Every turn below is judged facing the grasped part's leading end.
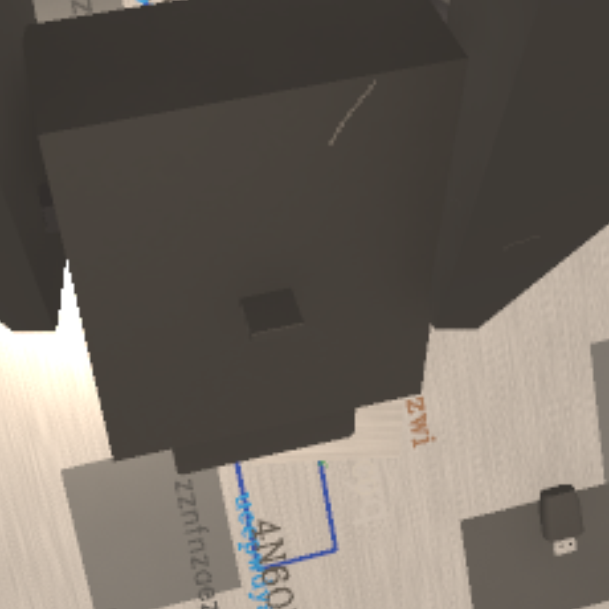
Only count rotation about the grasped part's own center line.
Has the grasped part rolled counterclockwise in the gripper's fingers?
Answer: no
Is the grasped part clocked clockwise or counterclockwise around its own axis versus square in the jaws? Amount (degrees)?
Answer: 14 degrees clockwise
